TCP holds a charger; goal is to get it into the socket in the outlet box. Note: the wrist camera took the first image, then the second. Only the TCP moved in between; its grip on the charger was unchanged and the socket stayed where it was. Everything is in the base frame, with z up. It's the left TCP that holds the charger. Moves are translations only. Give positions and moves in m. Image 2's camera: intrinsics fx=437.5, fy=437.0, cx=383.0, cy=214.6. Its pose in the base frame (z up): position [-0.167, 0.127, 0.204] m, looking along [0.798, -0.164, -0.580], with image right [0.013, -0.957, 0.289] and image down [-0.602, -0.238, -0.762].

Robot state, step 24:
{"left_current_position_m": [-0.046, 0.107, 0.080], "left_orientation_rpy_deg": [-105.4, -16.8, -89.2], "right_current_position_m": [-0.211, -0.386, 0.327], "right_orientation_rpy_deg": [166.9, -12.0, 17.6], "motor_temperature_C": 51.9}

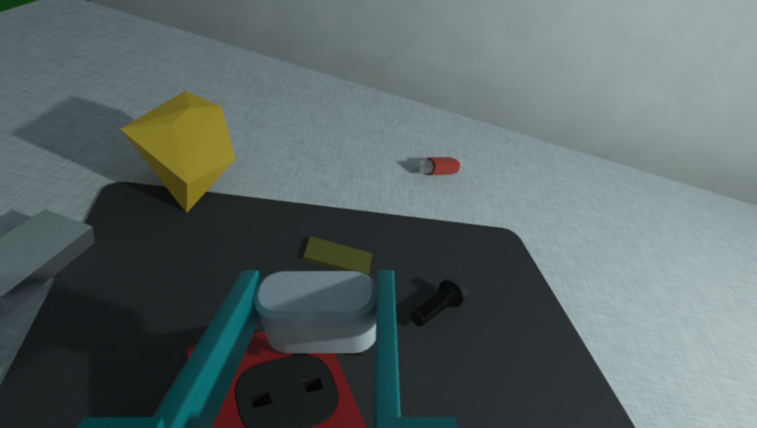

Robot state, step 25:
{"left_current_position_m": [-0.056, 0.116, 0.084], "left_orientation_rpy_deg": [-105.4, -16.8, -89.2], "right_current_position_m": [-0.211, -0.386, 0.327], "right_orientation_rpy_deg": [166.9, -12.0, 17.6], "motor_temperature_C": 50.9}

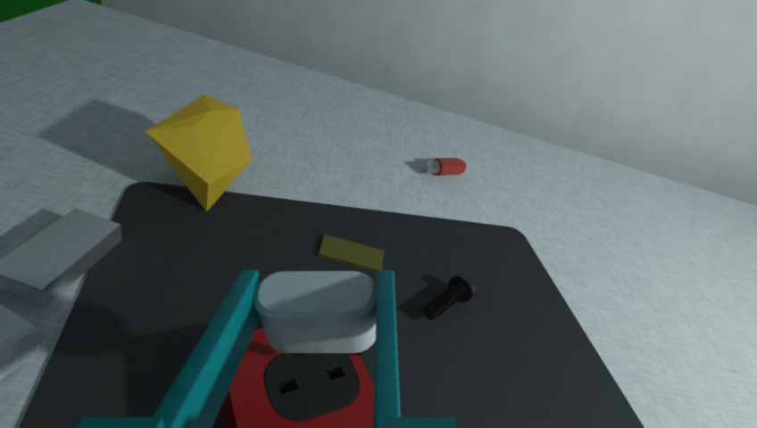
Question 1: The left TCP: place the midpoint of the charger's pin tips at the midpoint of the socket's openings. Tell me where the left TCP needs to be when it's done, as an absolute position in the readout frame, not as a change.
[-0.058, 0.118, 0.065]
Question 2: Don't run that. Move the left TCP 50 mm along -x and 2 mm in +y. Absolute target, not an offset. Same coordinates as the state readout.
[-0.106, 0.118, 0.084]
